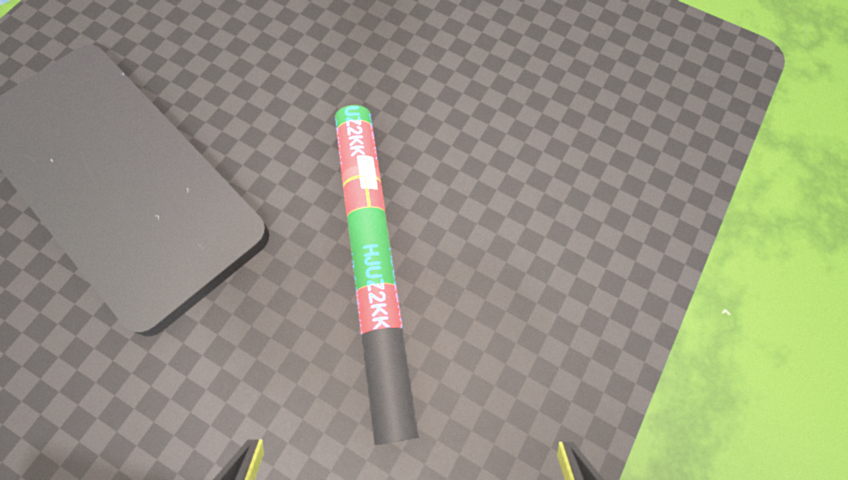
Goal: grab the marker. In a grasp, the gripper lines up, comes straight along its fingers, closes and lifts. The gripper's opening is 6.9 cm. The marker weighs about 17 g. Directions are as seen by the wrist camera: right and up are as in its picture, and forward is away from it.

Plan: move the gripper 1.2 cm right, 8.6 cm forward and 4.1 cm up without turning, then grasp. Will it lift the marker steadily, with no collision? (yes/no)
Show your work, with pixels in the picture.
Open fingertips: (359, 256) and (533, 259)
Their height above the table: 1.4 cm
Way in: a finger hits the marker at (359, 263).
Answer: no

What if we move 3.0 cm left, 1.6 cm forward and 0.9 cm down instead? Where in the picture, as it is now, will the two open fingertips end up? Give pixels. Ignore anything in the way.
(169, 457) and (430, 459)

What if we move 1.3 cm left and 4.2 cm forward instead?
(262, 393) and (482, 396)
